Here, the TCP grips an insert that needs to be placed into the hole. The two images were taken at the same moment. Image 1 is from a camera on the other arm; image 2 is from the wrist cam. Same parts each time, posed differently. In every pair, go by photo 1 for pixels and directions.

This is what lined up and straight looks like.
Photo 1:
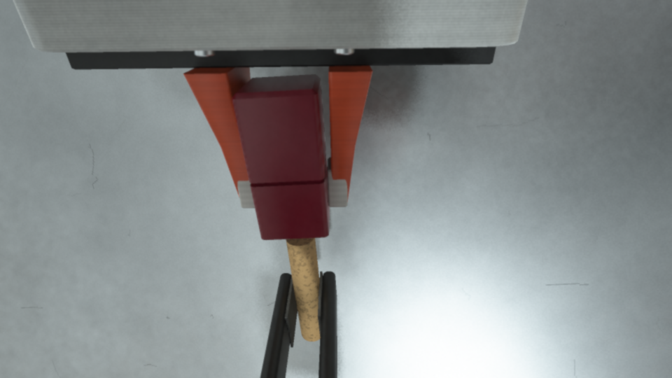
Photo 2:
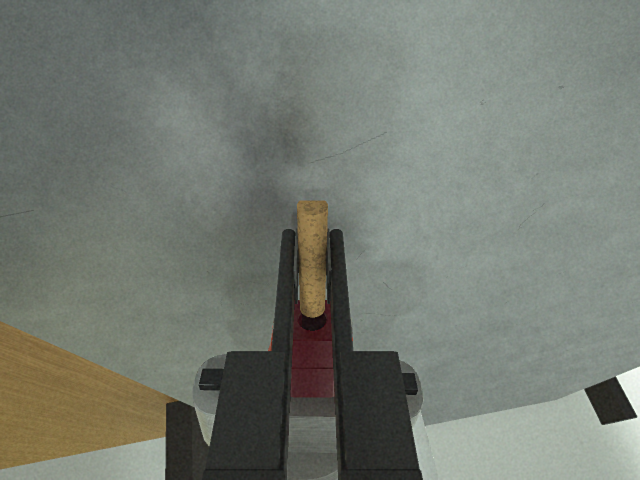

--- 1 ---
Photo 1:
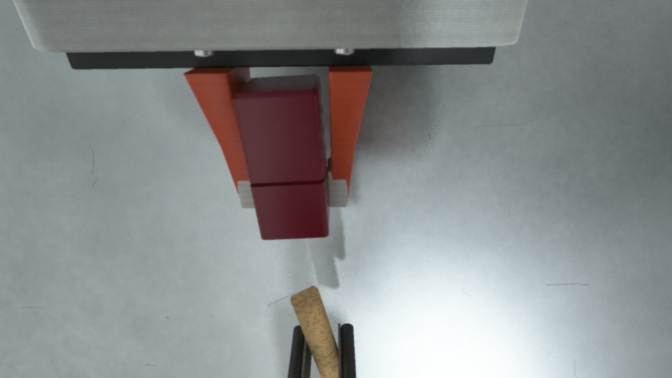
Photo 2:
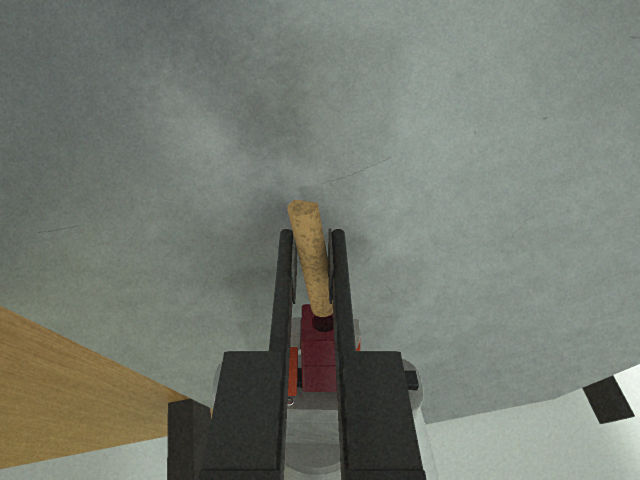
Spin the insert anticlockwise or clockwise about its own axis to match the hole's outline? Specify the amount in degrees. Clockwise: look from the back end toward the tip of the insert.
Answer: Anticlockwise, 25.1°

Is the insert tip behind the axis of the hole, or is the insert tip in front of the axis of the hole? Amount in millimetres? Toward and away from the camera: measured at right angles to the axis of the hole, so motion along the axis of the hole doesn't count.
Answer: In front, 12.6 mm

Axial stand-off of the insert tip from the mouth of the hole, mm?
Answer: 25.3 mm

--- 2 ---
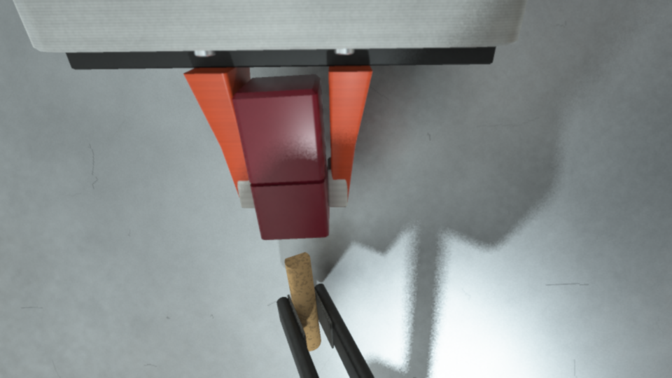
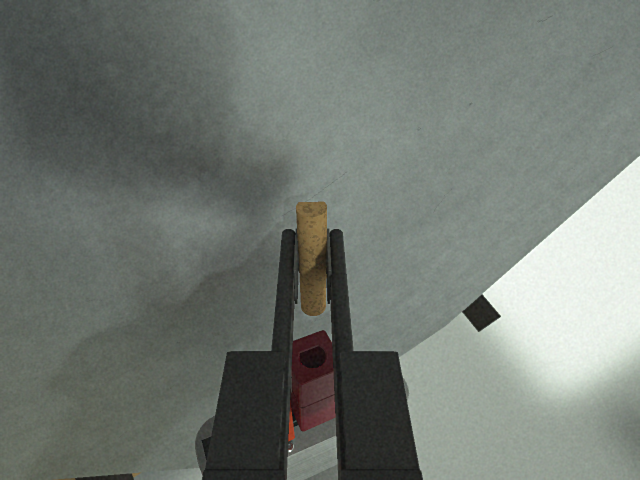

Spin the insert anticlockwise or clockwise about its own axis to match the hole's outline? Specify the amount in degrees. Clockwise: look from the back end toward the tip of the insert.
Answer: Anticlockwise, 23.7°

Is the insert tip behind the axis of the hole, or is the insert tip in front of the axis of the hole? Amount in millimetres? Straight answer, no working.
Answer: Behind, 8.0 mm

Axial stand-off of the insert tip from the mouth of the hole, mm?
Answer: 25.5 mm

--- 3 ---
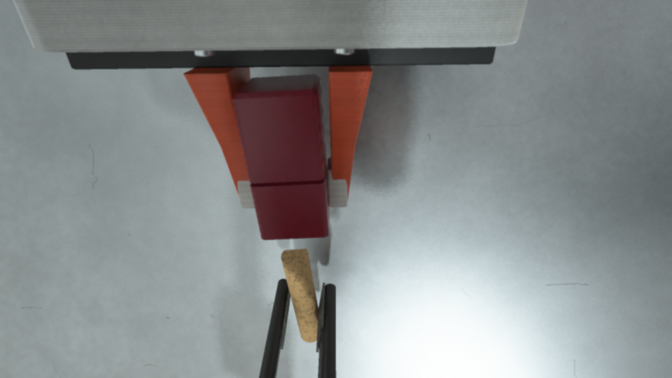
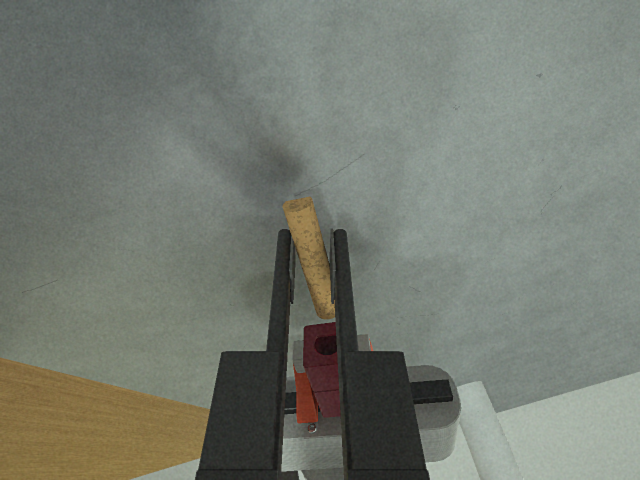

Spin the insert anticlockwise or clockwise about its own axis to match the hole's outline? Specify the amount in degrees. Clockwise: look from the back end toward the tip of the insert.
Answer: 0.0°

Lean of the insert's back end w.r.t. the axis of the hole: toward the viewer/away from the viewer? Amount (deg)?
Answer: Away, 4.6°

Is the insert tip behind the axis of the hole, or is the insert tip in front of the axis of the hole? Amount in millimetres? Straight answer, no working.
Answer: Behind, 3.6 mm

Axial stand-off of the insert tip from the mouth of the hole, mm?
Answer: 18.9 mm
